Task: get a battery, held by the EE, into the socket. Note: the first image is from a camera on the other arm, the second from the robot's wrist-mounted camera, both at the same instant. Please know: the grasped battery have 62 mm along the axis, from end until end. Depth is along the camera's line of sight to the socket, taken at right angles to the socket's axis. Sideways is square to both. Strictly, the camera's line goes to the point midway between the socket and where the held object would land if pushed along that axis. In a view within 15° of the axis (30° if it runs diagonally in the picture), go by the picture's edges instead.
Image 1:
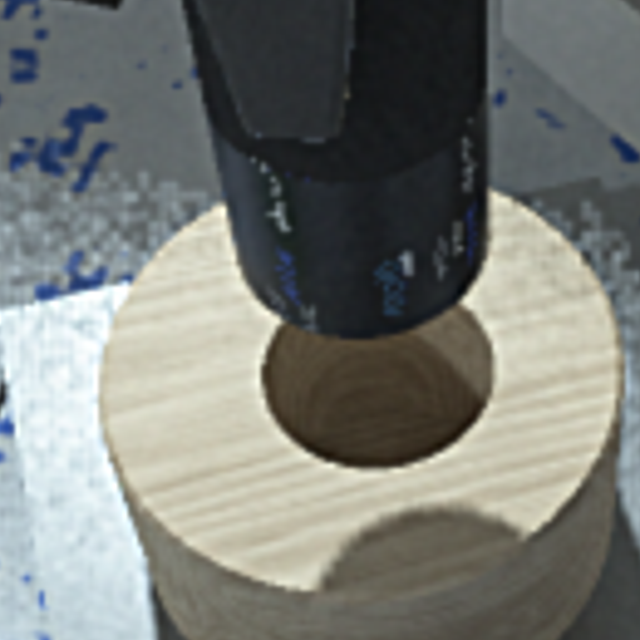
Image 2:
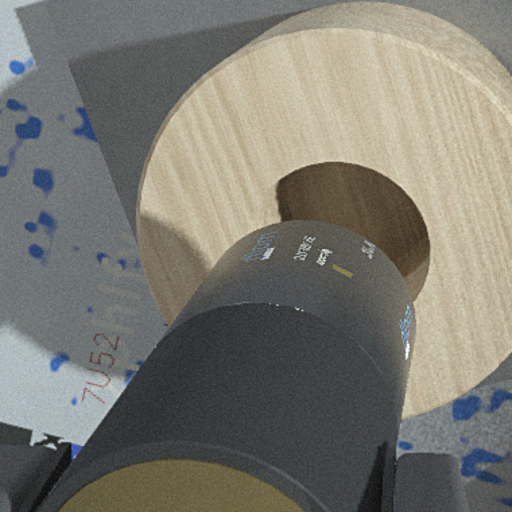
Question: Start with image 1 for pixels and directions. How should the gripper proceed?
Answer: It's lined up and straight, so guide it straight in.
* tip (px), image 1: [363, 236]
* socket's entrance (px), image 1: [378, 369]
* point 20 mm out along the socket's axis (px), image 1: [368, 285]
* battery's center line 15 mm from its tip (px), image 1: [354, 159]
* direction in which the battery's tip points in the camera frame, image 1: [0.01, 0.52, 0.86]
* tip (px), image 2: [308, 322]
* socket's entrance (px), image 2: [338, 250]
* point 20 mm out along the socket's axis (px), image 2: [319, 295]
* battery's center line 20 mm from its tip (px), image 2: [280, 387]
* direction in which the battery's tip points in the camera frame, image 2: [0.03, -0.23, 0.97]
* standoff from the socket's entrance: 30.3 mm
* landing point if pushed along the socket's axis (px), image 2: [338, 250]
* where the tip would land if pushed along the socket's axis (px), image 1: [378, 369]
